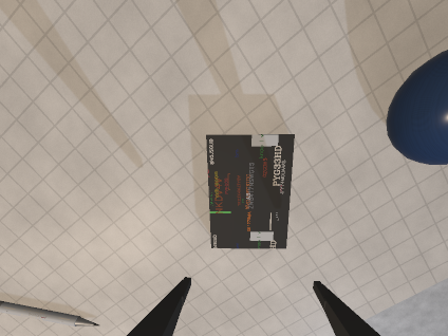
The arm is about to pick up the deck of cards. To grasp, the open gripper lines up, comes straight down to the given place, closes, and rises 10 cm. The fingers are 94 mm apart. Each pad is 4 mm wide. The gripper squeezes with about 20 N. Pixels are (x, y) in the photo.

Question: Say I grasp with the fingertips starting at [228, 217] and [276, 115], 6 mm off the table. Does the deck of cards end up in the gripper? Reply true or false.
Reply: false
